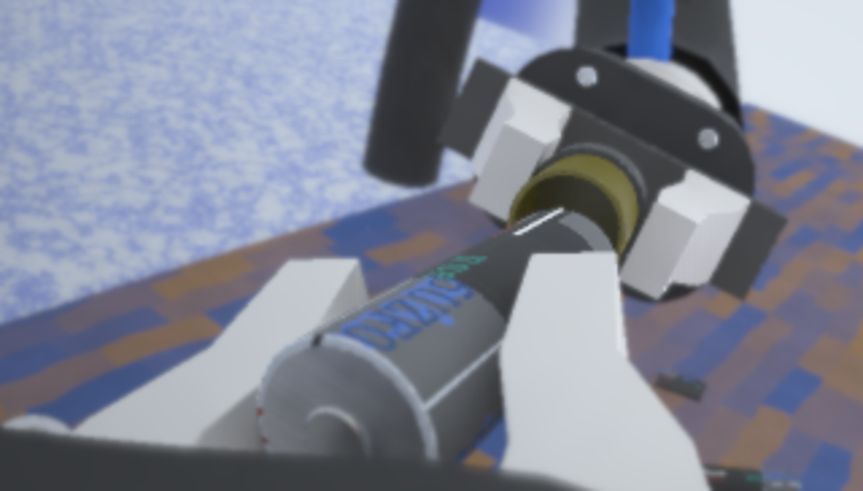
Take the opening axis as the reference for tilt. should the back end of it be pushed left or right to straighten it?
right

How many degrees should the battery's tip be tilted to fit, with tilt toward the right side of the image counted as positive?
-7°

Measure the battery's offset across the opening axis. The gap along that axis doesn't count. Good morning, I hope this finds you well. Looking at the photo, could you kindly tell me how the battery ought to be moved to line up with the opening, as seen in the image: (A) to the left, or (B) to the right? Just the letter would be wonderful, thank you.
A

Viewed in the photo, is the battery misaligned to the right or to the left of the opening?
Right

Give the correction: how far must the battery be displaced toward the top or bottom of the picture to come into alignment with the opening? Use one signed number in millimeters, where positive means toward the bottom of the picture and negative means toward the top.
-1.4 mm
